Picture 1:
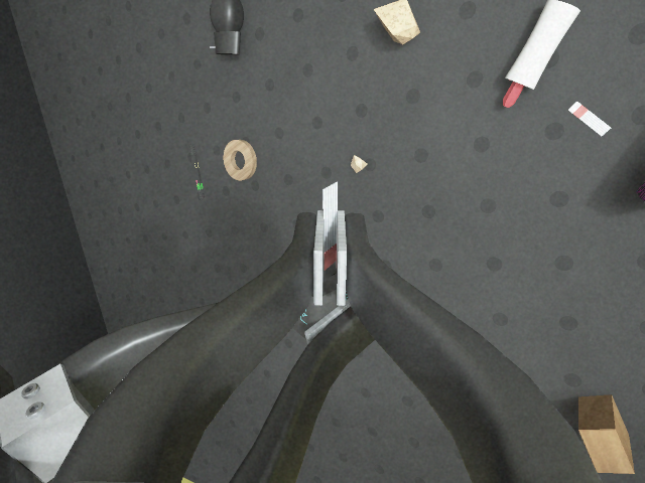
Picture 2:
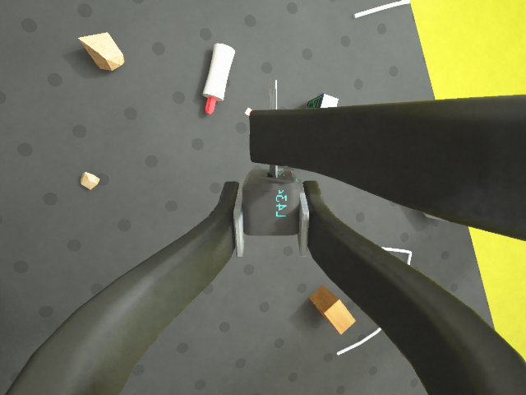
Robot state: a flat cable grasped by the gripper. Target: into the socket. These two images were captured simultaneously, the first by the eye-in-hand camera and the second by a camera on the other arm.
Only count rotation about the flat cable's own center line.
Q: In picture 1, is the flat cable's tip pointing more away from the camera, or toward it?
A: Away
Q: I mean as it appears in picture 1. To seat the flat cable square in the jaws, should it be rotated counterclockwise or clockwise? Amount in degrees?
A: 31° counterclockwise
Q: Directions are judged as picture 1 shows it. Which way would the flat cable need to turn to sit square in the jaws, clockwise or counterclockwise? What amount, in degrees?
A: 31° counterclockwise
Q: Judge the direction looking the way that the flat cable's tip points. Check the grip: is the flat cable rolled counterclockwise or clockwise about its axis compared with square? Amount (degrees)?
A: 31° clockwise
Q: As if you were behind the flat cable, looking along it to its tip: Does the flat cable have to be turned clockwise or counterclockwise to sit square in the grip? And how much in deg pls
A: 31° counterclockwise
